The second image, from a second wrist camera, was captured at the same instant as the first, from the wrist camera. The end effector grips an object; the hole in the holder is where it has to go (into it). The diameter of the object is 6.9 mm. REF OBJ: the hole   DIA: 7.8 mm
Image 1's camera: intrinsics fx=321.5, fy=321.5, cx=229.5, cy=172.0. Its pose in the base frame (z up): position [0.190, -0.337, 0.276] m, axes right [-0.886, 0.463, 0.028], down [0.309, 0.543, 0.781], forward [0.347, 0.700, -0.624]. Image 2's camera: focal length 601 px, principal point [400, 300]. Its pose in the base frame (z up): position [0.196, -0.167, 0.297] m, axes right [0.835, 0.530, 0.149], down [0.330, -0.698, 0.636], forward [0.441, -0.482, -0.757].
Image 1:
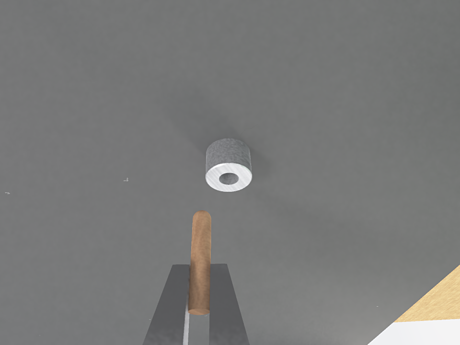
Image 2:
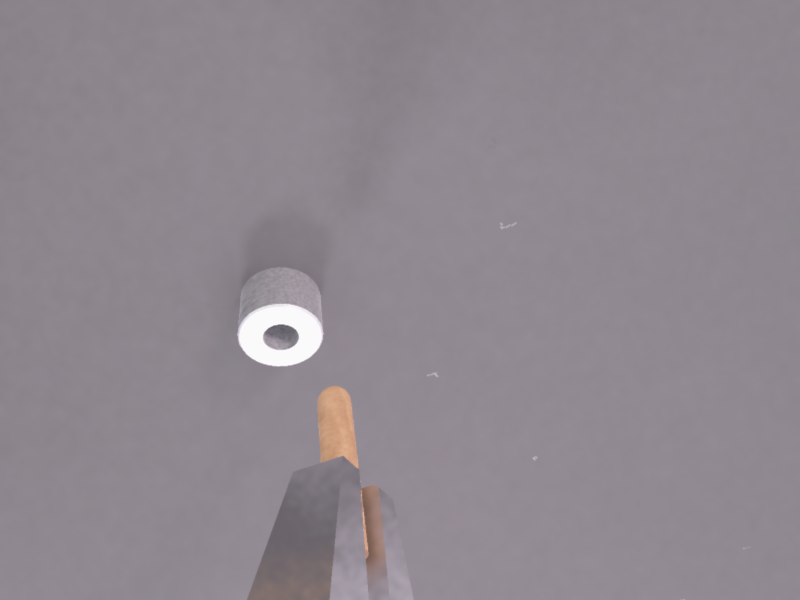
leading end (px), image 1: [202, 211]
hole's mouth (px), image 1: [228, 178]
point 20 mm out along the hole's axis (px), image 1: [230, 224]
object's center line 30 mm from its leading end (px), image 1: [199, 291]
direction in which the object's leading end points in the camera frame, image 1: [-0.03, -0.78, 0.62]
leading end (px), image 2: [333, 390]
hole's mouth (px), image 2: [281, 337]
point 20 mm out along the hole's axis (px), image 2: [280, 409]
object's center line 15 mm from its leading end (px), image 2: [338, 449]
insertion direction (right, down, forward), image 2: [-0.15, -0.64, 0.76]
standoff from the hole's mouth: 11 mm
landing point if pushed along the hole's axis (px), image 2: [330, 353]
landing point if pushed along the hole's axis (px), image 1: [202, 187]
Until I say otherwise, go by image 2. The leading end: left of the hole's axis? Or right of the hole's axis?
right
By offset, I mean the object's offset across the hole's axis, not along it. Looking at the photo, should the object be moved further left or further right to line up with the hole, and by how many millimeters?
Further left, 10 mm
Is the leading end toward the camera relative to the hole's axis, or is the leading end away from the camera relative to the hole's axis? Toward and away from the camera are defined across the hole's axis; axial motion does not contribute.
away
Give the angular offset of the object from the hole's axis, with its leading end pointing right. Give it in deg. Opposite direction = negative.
0.0
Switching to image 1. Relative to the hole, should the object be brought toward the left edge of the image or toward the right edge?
It should be brought toward the right edge.
